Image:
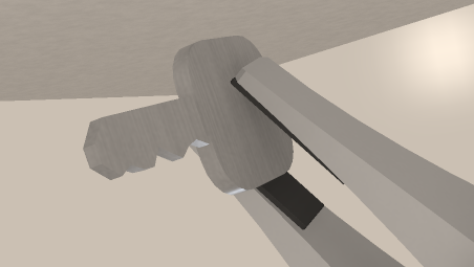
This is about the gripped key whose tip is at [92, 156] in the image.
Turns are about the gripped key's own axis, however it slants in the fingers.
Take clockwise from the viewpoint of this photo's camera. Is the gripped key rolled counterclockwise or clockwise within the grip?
Clockwise
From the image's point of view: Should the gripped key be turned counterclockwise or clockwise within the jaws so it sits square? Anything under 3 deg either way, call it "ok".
Counterclockwise
